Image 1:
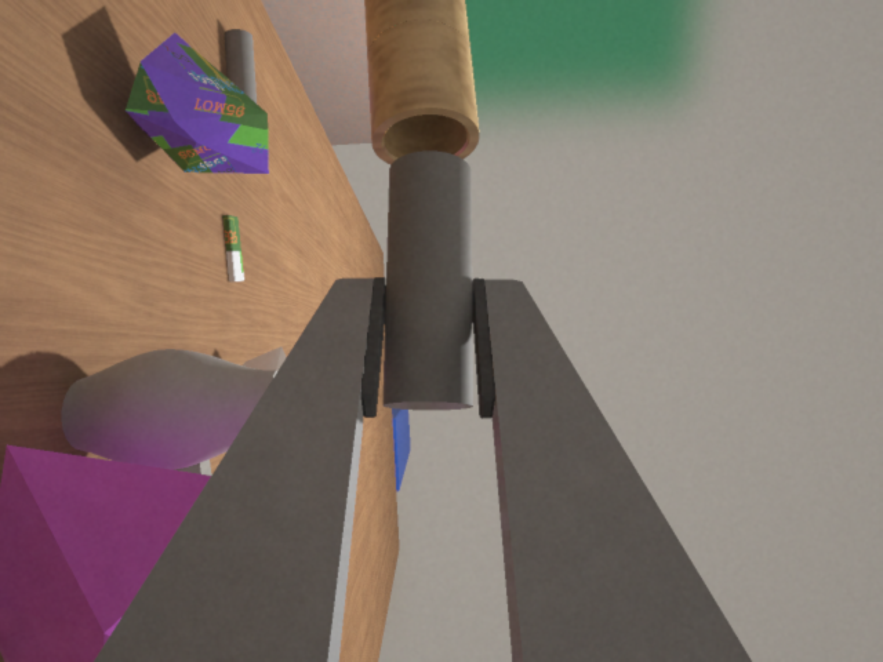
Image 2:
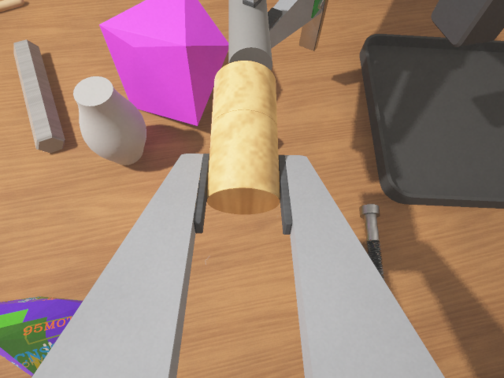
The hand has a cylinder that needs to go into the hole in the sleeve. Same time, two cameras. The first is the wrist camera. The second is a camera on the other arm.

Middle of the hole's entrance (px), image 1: [425, 142]
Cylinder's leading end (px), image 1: [430, 172]
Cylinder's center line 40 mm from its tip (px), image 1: [428, 378]
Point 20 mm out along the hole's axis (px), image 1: [433, 233]
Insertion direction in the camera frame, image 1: [-0.07, -0.96, 0.27]
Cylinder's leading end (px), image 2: [250, 66]
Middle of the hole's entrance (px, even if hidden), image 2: [245, 83]
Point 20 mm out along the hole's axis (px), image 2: [245, 42]
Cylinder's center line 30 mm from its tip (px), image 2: [248, 15]
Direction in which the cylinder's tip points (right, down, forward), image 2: [0.03, 0.87, -0.49]
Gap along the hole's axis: 8.1 mm
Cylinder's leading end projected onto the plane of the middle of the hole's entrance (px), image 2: [250, 83]
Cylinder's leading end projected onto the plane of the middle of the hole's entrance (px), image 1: [427, 136]
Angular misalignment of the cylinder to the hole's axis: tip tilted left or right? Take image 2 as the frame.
Right
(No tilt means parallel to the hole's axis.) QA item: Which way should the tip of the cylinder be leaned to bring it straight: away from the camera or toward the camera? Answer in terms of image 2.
The tip should be leaned 5° away from the camera.
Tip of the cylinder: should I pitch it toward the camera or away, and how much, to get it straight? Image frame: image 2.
Away, 5°
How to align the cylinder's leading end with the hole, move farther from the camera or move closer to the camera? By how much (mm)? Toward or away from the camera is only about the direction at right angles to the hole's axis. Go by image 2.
Farther, 0.3 mm
